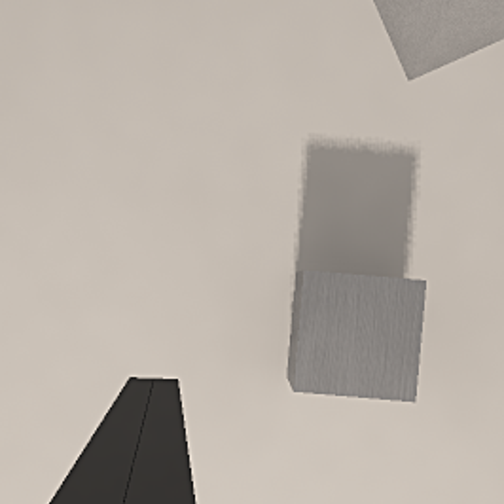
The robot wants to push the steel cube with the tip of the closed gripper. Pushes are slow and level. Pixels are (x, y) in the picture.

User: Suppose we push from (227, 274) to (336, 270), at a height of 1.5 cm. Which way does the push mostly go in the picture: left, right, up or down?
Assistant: right

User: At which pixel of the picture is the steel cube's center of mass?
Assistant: (351, 332)

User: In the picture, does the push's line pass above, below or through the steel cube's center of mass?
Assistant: Above it

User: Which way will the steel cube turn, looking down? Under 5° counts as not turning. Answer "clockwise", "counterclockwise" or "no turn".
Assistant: clockwise
